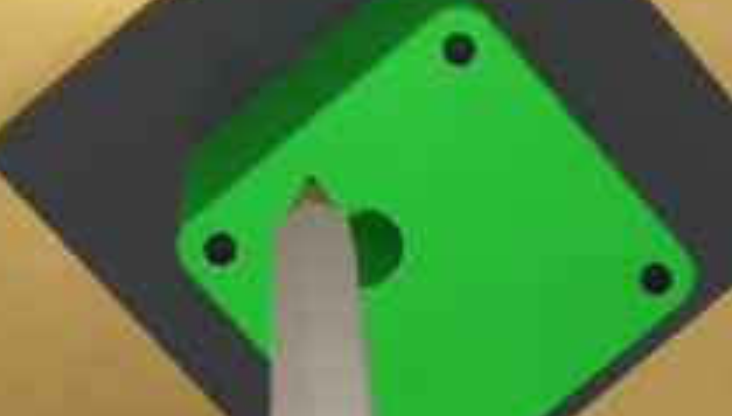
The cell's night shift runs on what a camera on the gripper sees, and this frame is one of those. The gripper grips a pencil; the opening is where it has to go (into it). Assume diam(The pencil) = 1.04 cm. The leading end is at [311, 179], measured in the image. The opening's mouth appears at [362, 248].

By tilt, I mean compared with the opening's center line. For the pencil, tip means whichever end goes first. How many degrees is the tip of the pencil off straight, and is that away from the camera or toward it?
2°, toward the camera

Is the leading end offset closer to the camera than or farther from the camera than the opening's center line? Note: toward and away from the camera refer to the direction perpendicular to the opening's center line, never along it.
closer

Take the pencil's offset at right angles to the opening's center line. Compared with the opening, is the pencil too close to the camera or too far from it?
Too close

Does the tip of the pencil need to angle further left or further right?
Further left

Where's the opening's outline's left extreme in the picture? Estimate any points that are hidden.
[321, 256]

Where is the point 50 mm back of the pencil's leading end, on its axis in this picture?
[319, 343]

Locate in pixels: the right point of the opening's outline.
[402, 240]

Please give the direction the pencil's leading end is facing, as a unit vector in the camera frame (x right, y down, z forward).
[-0.05, -0.20, 0.98]

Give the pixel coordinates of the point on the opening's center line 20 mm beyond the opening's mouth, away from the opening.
[374, 302]

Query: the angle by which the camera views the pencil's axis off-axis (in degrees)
19°

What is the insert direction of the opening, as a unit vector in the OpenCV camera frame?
[-0.08, -0.16, 0.98]

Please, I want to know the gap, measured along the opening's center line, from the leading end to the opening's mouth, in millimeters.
1.5 mm

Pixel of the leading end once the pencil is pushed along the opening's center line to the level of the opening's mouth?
[310, 176]
